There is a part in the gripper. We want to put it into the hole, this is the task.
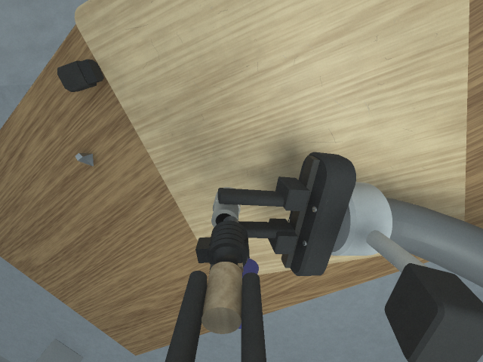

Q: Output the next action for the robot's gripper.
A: Shift the part 5 mm to the left. Then guide it straight in.
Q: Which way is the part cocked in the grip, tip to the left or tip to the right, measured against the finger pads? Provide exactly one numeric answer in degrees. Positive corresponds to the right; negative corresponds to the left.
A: 0
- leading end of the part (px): (230, 222)
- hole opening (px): (224, 221)
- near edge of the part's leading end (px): (231, 216)
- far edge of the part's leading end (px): (230, 228)
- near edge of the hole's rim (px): (225, 214)
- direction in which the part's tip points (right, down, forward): [0.01, -0.38, 0.93]
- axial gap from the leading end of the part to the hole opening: 1 mm
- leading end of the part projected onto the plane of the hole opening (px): (231, 221)
